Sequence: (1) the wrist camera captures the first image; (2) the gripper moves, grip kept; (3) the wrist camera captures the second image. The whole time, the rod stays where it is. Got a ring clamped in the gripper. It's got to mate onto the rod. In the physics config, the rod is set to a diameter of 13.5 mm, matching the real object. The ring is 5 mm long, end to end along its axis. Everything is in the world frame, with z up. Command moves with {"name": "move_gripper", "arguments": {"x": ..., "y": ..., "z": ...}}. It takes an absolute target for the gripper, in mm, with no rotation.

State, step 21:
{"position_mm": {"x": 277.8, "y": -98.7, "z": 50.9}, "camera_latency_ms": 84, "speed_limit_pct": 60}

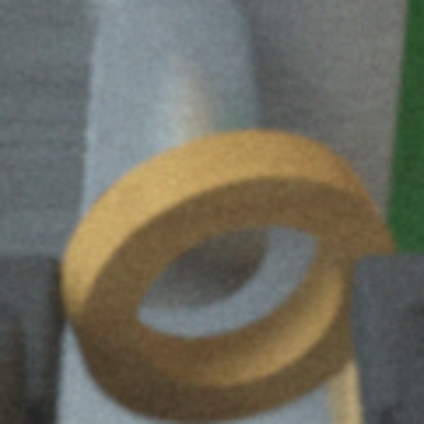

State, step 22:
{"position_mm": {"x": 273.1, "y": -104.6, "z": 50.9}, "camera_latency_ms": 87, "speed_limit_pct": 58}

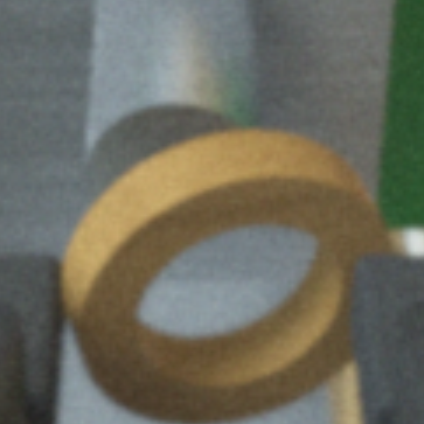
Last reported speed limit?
58%
